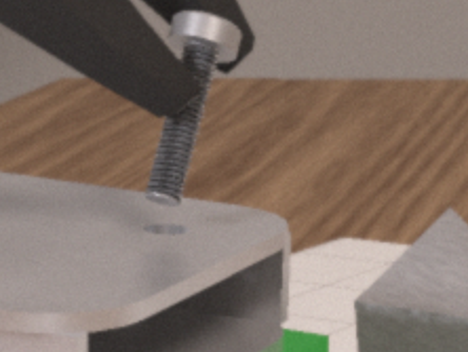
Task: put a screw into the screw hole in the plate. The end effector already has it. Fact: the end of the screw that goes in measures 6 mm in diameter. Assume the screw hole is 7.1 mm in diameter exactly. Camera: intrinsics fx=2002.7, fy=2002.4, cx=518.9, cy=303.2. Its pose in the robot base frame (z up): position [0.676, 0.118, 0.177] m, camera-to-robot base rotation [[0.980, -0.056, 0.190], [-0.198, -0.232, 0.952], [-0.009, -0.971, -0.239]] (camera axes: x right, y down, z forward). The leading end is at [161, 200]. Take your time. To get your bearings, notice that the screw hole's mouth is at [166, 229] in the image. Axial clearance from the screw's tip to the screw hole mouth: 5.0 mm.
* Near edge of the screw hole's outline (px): [166, 234]
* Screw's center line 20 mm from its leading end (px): [192, 84]
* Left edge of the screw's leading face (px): [143, 196]
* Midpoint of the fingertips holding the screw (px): [214, 82]
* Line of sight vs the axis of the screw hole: 76 degrees
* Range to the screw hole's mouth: 32.8 cm
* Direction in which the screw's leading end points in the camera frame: [-0.21, 0.95, -0.21]
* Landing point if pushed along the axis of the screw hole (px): [161, 231]

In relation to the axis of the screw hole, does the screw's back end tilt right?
Yes

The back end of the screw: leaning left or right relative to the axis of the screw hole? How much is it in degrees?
13 degrees right

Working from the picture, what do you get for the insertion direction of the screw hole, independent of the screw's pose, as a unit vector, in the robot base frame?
[-0.07, 0.04, -1.00]

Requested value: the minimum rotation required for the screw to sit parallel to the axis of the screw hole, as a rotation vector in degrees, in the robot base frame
[25, -14, -2]

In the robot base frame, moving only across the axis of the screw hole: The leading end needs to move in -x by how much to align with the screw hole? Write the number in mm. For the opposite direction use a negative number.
-1.0

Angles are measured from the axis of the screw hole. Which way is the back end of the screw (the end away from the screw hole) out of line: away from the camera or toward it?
Away from the camera

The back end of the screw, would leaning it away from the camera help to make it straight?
No
